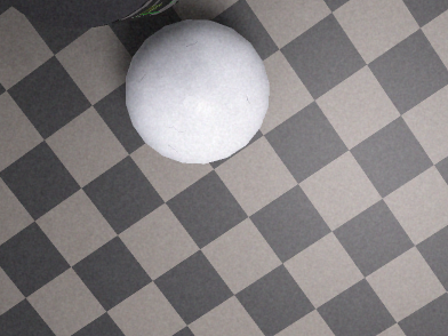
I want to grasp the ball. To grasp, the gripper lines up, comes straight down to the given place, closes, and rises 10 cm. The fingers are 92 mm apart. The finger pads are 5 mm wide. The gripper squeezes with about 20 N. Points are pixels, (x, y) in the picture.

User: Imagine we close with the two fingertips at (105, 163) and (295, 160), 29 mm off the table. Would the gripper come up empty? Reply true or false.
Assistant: true
